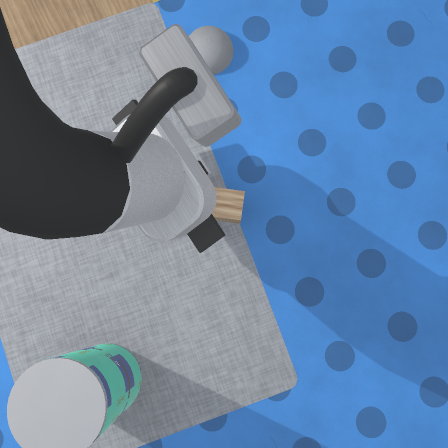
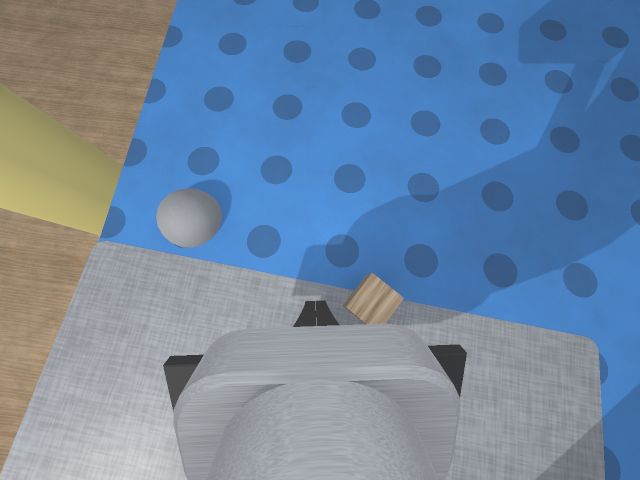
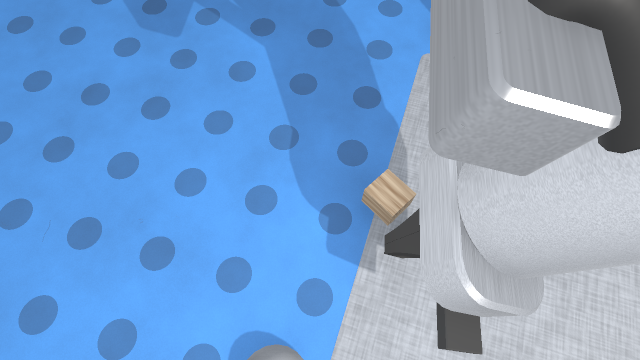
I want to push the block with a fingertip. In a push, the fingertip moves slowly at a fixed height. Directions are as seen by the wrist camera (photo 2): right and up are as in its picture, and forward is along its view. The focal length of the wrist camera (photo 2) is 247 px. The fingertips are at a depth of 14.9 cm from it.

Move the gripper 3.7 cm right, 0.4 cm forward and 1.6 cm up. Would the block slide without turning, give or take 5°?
No.

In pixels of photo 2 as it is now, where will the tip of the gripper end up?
[375, 282]

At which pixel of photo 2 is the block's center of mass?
[371, 302]
